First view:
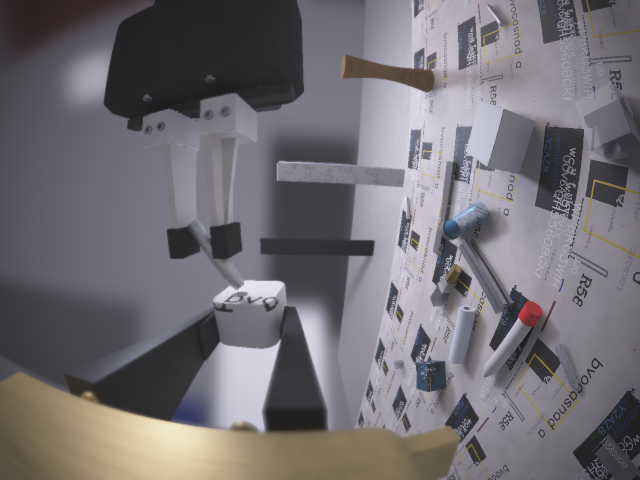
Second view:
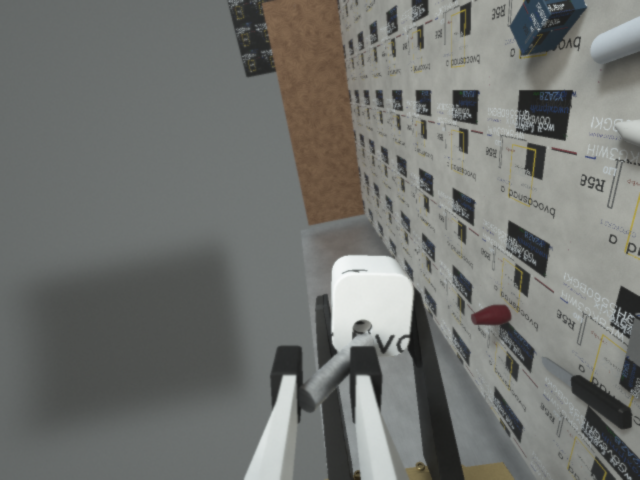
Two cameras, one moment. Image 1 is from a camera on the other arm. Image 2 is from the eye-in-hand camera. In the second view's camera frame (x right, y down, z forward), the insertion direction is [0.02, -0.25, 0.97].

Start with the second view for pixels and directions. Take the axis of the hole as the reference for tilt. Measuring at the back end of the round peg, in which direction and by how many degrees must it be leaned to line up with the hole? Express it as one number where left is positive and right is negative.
-34°
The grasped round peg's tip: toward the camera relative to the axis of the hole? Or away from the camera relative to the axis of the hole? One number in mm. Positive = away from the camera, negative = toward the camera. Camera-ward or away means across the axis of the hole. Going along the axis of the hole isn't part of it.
+3
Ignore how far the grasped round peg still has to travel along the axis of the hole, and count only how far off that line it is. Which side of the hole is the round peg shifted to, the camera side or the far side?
The far side, 3 mm.
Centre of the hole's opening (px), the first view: (240, 294)
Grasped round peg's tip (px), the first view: (240, 287)
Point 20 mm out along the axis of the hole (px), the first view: (235, 256)
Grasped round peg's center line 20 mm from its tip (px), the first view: (216, 255)
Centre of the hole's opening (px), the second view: (362, 328)
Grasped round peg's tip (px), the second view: (367, 339)
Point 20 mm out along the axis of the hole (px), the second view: (369, 358)
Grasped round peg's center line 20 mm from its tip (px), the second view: (341, 365)
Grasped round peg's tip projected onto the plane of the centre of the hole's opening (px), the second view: (366, 333)
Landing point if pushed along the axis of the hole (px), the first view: (241, 295)
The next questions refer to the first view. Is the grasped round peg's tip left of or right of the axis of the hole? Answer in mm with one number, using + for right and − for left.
+1
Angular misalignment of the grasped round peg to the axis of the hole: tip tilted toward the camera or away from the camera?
Toward
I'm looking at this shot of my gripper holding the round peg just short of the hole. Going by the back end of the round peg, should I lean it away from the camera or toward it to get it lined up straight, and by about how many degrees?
Toward the camera, 15°
